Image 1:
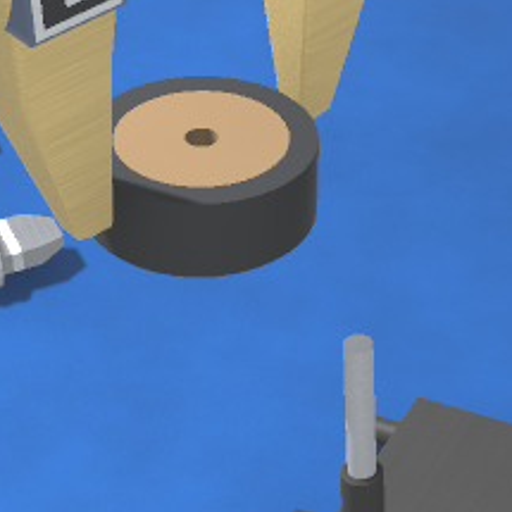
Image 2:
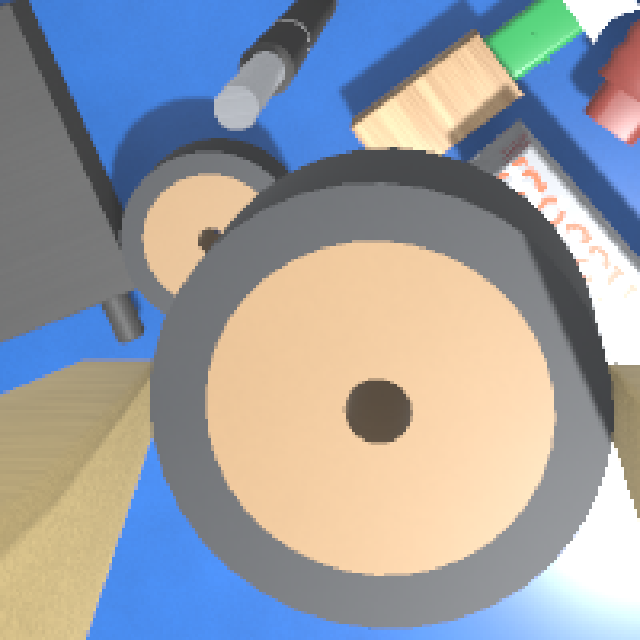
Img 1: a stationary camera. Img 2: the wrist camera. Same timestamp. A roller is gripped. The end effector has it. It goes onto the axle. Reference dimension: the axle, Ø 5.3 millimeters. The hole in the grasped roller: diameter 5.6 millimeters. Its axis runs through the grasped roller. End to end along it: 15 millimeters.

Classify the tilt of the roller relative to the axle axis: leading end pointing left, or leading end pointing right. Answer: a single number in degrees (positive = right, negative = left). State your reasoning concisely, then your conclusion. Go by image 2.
Leading end at (392, 346)
10 mm back along its center line: (383, 387)
If it were straight, that would be at (390, 388)
The difference has a component of 7.2 px left
At about 11.51 px/mm, that's 7.2 / 11.51 = 0.6 mm
Its rear end leans asin(0.6 / 10) = 3° that way, so its leading end points right
Final answer: 3
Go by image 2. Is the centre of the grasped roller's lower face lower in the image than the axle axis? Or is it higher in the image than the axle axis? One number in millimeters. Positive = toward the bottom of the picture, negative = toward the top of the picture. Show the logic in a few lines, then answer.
Leading end at (392, 346), axle at (236, 108)
Gap along the axis ≈ 29.0 mm
Pushed straight on, it lands at (396, 255)
Its miss has a component of 146.5 px toward the bottom of the picture
Scale that way ≈ 8.32 px/mm
Offset = 146.5 / 8.32 = 17.6 mm
Final answer: 17.6
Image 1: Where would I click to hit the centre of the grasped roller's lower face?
(201, 212)
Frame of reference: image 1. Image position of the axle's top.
(358, 343)
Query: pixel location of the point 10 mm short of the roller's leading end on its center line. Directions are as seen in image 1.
(201, 162)
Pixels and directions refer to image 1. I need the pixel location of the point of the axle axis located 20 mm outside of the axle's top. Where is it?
(355, 253)
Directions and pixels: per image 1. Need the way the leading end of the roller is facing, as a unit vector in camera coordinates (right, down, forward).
[-0.08, 0.86, 0.50]
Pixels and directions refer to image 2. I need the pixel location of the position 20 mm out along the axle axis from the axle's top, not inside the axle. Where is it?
(208, 143)
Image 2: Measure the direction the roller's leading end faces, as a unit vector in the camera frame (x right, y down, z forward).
[0.08, -0.13, 0.99]
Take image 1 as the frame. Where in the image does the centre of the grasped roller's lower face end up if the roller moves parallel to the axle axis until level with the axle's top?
(211, 345)
